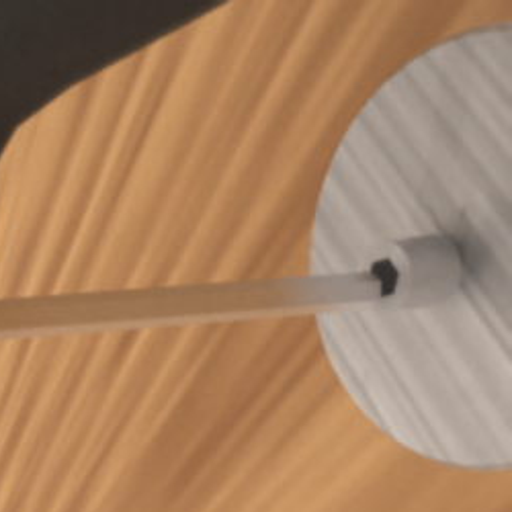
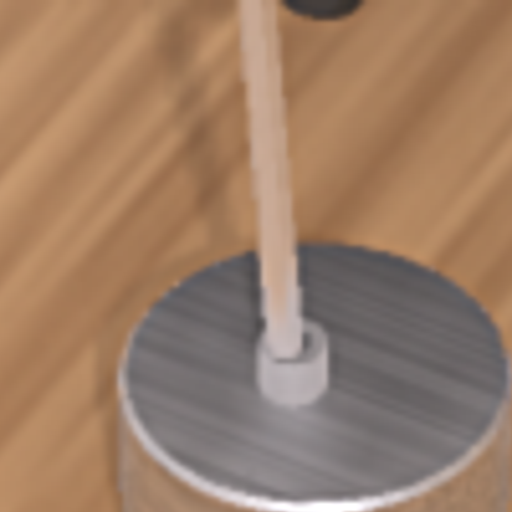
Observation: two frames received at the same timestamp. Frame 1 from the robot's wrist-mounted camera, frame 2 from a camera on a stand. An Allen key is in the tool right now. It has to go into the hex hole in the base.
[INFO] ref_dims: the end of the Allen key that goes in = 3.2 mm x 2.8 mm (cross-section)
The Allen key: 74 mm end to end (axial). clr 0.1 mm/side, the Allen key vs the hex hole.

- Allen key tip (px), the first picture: (370, 290)
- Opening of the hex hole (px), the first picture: (383, 278)
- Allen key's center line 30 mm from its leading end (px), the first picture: (35, 316)
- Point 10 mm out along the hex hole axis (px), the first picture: (279, 293)
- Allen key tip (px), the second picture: (285, 349)
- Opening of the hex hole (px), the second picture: (293, 341)
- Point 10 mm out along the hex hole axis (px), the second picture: (293, 254)
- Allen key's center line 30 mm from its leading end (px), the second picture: (262, 71)
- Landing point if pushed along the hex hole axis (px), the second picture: (285, 351)
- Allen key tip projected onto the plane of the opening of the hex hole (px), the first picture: (373, 290)

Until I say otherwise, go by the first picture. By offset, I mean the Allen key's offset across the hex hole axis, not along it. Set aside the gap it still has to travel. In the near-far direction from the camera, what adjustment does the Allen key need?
Move it nearer the camera.

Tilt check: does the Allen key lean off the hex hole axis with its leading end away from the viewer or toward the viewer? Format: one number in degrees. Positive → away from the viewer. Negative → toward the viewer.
-3

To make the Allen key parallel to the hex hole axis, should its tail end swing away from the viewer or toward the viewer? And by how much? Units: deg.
Toward, 3°

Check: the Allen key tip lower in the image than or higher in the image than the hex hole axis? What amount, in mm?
Lower, 0.9 mm

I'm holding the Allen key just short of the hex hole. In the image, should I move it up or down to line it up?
up

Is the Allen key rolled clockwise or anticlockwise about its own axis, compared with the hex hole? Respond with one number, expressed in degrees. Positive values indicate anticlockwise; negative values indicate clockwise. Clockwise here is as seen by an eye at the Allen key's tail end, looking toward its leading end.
+20

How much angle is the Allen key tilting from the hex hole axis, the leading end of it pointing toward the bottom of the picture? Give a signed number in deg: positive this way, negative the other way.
+3

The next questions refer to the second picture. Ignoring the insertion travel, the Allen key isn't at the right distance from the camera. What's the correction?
Move it farther from the camera.

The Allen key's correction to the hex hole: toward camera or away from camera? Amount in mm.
Away from camera, 1.3 mm.
